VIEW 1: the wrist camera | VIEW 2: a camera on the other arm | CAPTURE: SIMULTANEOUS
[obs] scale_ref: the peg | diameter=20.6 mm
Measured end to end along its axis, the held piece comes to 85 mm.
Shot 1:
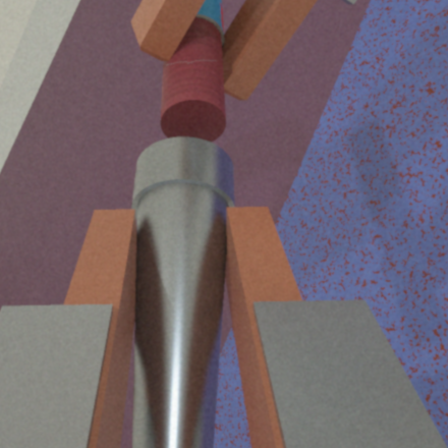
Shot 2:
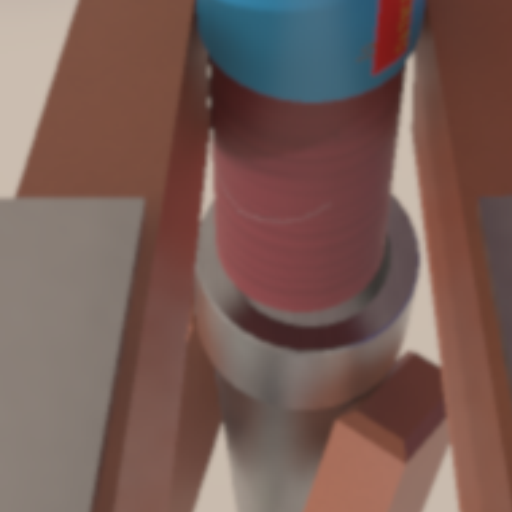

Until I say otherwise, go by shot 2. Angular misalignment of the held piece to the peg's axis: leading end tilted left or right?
Right
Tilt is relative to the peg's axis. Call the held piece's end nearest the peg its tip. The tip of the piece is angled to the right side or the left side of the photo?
It is angled to the right side.
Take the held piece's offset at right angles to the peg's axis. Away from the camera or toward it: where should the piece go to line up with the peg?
Toward it
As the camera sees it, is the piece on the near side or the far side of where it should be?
the far side
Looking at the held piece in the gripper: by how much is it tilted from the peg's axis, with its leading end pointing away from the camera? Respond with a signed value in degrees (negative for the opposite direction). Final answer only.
0
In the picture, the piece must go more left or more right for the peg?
More left
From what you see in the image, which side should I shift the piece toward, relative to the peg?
The left
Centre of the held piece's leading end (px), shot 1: (185, 169)
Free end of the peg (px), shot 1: (193, 124)
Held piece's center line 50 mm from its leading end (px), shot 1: (178, 324)
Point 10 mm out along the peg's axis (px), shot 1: (193, 148)
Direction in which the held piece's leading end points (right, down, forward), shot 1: [0.05, -0.81, 0.58]
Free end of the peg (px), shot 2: (300, 236)
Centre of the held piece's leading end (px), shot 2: (308, 249)
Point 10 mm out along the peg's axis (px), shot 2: (298, 279)
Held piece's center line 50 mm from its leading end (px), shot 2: (291, 416)
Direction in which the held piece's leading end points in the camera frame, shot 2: [0.05, -0.69, -0.72]
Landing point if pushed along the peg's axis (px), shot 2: (310, 191)
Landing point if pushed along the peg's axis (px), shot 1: (185, 137)
